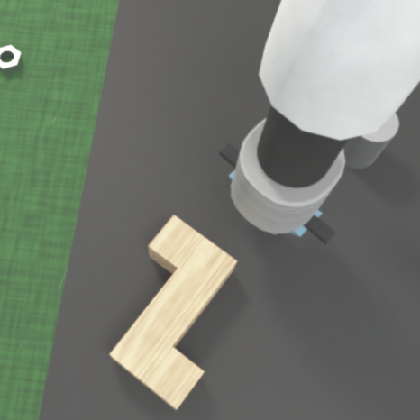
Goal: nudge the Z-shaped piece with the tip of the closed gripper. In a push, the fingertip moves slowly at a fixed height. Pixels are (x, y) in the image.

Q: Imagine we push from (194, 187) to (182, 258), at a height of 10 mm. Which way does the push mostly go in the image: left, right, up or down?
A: down

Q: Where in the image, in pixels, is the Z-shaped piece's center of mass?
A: (174, 310)

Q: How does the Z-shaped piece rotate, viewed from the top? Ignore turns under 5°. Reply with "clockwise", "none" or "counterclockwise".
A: none
